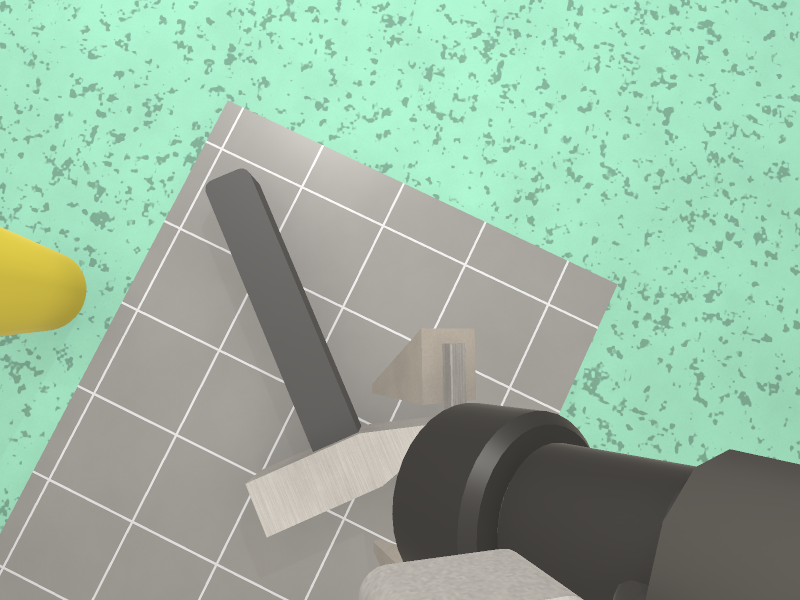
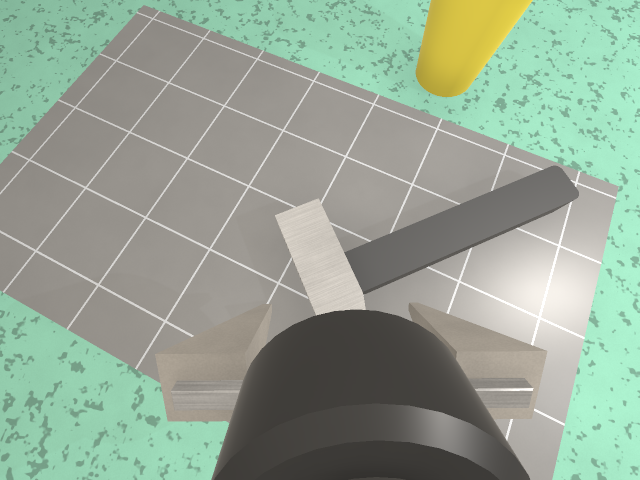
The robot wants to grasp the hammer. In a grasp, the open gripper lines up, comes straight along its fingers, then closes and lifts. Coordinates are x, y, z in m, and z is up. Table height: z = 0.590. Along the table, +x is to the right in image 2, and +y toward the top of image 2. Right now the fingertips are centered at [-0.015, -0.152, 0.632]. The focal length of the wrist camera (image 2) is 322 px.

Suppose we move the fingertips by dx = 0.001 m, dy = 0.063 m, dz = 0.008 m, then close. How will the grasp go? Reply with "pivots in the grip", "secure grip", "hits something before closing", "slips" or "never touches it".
never touches it

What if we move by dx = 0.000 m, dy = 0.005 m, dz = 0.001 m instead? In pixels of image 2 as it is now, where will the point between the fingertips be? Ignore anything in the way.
[340, 296]

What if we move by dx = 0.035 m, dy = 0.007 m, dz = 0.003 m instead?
[405, 292]
